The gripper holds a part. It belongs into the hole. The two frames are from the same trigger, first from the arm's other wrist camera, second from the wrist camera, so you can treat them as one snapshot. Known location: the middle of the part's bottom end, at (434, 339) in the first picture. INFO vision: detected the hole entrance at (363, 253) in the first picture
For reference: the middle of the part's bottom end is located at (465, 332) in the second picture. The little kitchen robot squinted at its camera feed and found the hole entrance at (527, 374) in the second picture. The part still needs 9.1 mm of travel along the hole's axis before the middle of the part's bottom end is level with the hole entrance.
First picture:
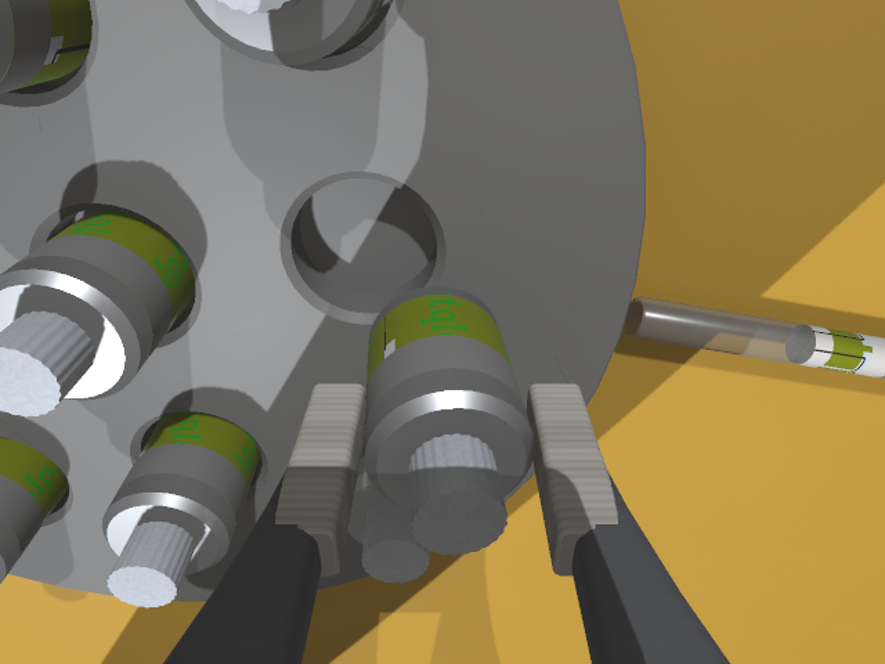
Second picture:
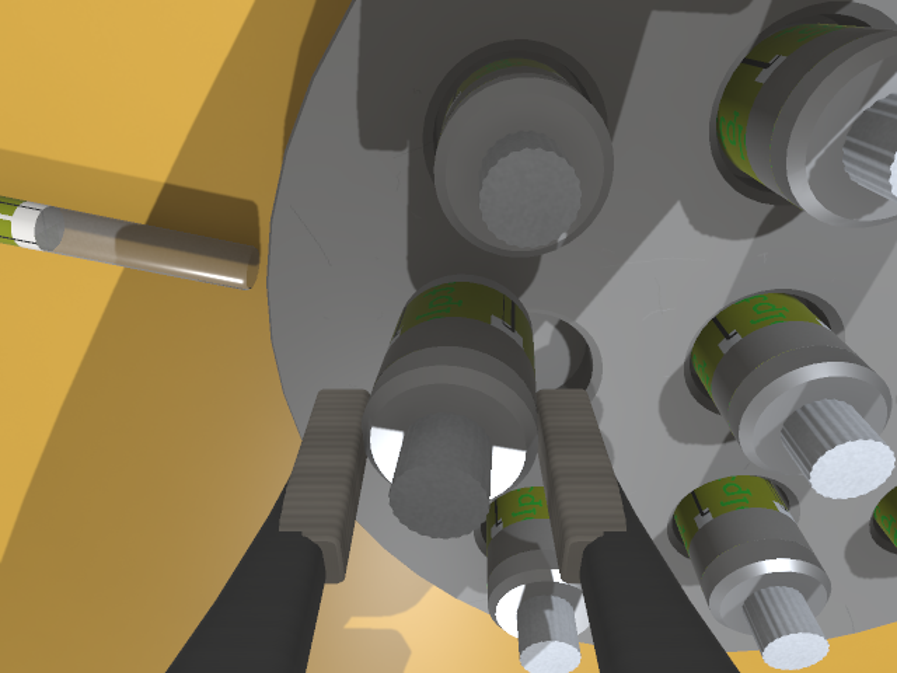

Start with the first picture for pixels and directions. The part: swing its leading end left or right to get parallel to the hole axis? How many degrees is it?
3.6 degrees right
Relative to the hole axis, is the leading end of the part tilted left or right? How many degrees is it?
3.6 degrees left
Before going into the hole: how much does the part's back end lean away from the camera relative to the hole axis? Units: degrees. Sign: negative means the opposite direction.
0.6
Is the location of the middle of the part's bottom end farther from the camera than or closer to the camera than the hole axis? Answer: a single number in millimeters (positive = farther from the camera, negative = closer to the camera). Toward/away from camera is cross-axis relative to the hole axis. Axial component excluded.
15.4
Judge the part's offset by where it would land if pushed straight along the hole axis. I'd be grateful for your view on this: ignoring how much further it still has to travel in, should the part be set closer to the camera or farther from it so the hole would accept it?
closer
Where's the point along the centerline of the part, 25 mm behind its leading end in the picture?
(444, 411)
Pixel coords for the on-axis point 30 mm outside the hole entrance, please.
(348, 321)
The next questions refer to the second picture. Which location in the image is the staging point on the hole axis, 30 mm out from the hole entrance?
(538, 457)
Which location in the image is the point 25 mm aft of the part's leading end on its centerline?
(455, 397)
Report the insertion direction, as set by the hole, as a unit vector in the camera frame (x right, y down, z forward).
[0.03, -0.50, 0.86]
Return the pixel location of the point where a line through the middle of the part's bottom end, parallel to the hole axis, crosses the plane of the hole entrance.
(466, 312)
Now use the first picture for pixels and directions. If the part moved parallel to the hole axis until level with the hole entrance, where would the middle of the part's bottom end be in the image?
(433, 319)
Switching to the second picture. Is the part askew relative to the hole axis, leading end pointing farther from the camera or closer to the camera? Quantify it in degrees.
1.3 degrees farther
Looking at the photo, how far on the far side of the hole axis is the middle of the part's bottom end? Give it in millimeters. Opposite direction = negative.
-18.6
